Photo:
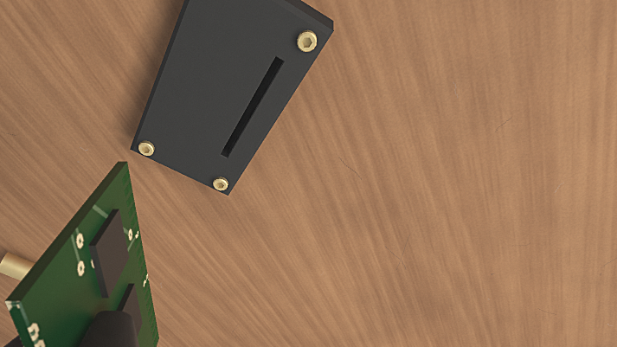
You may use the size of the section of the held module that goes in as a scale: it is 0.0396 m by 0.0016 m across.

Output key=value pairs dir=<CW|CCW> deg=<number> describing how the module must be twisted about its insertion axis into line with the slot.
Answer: dir=CW deg=30
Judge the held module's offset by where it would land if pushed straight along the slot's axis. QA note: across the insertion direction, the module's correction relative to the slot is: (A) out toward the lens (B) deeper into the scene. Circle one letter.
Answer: B
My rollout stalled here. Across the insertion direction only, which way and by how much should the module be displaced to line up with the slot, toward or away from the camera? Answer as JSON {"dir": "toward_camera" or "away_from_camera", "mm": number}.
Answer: {"dir": "away_from_camera", "mm": 9}
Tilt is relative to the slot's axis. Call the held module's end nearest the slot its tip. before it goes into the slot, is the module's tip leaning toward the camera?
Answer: no
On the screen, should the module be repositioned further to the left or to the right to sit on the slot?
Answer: It should be repositioned further to the right.
